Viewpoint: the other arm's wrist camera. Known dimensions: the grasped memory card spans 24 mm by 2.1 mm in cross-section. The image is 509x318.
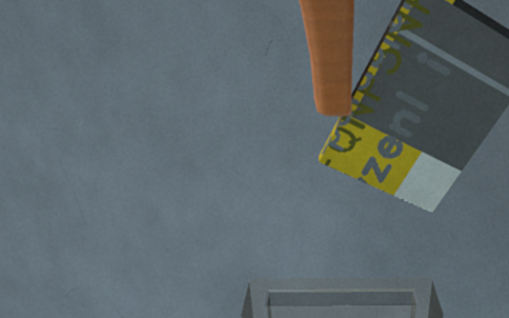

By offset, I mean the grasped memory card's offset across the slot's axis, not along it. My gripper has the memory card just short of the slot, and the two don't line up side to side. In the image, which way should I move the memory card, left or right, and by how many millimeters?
Left, 5.8 mm

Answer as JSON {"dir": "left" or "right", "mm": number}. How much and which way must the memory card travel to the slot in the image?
{"dir": "left", "mm": 5.8}

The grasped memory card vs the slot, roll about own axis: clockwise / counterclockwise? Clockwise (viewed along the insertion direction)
counterclockwise

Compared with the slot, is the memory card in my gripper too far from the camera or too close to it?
It's too far from the camera.

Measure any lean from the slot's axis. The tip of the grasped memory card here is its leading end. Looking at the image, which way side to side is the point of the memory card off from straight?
Left

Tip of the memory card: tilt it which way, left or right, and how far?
27.9° to the right

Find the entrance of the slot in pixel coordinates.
(341, 296)

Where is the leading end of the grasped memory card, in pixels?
(376, 186)

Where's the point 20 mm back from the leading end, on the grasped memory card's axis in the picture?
(438, 86)

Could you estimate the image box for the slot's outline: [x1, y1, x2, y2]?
[266, 289, 416, 304]

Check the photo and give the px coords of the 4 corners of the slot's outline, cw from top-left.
(269, 290), (412, 289), (416, 303), (266, 304)

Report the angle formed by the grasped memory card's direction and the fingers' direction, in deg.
27.9

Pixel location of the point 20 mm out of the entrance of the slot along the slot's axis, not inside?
(341, 192)

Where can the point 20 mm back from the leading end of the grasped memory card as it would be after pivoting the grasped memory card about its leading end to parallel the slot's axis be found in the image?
(381, 71)

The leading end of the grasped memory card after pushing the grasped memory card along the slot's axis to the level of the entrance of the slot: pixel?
(373, 259)

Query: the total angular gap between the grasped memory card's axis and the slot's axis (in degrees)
27.9
